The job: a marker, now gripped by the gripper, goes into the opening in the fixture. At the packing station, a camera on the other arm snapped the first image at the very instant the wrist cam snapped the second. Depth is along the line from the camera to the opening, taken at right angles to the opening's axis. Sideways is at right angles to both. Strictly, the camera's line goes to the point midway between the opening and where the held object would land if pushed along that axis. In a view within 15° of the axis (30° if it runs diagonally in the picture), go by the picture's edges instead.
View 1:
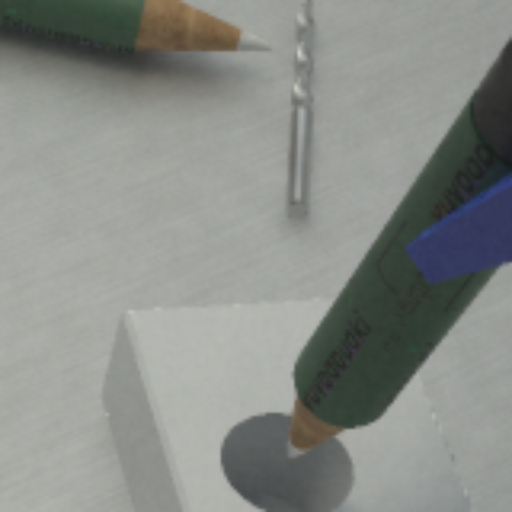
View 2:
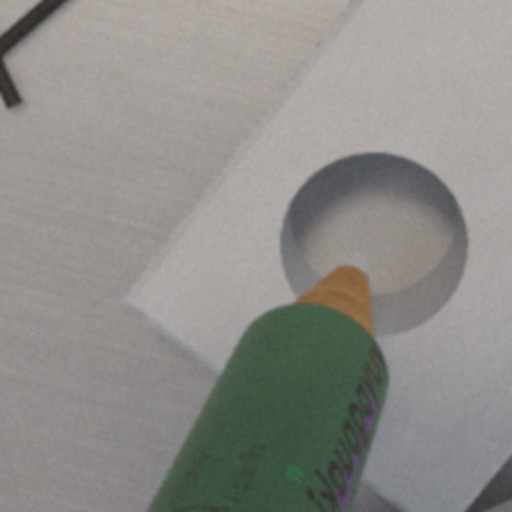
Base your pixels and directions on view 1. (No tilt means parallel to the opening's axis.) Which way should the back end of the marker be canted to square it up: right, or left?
It should be canted left.
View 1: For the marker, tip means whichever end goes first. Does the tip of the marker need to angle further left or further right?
Further right
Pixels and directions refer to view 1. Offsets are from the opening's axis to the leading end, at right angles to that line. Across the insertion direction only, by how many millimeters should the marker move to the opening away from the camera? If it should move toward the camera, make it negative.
+1.7 mm
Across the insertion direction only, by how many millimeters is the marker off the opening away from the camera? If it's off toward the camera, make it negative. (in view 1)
-1.7 mm
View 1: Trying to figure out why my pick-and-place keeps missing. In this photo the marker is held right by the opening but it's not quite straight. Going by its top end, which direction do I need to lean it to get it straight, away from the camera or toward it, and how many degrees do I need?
Away from the camera, 14°
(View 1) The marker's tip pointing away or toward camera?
away
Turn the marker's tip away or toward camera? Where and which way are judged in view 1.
toward
